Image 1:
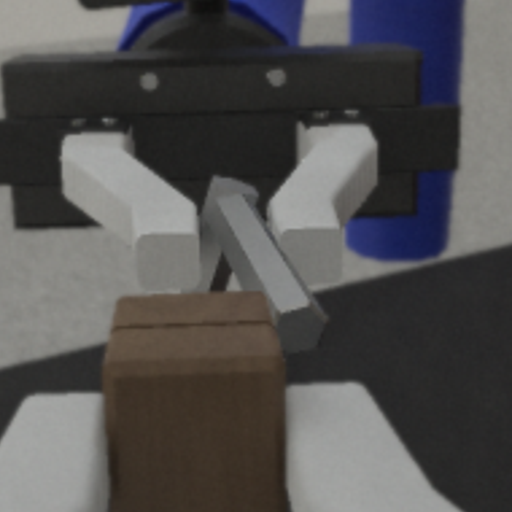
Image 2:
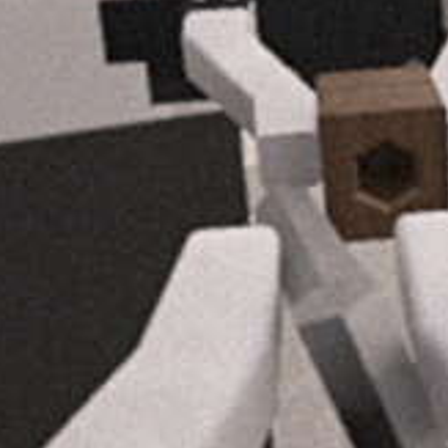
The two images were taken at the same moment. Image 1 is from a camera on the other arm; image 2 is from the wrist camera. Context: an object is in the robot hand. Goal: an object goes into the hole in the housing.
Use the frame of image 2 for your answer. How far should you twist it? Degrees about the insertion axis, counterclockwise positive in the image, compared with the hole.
-19

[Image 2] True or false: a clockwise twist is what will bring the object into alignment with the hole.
True

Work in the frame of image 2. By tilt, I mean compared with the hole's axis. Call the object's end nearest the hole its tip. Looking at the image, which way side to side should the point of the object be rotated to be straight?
Right

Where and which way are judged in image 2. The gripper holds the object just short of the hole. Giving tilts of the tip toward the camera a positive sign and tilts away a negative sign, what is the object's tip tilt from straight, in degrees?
-8°
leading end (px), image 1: (298, 330)
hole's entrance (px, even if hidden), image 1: (193, 369)
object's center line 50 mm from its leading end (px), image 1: (227, 207)
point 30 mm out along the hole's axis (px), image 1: (191, 297)
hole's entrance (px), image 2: (386, 175)
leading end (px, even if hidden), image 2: (285, 213)
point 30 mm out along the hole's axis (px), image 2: (406, 262)
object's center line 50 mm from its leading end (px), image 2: (354, 345)
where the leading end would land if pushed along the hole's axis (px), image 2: (286, 182)
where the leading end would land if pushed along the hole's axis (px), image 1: (309, 362)
